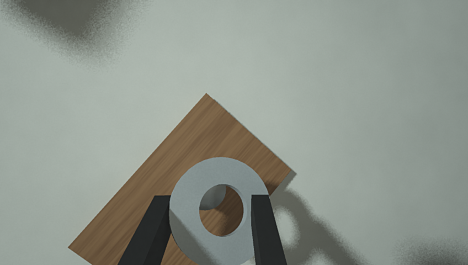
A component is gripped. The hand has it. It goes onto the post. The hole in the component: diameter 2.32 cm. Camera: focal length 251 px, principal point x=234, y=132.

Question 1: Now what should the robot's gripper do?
Swing the component's back end 15° left and 15° to the far side, pivoting on its leading end. Shift the component 4.4 mm left and 6.7 mm to the near side. Then slide it straight on.
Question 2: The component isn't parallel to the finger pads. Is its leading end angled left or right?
Left
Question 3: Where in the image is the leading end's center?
x=221, y=209
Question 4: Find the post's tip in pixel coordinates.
x=205, y=190
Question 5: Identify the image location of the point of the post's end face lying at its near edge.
x=199, y=170
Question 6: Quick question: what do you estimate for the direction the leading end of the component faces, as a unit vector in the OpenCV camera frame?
[-0.34, 0.29, 0.89]
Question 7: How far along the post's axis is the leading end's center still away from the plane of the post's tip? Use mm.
Hard to tell when looking along the axis: roughly 11 to 26 mm. A side view would help.
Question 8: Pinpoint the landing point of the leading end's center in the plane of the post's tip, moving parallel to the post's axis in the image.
x=217, y=199
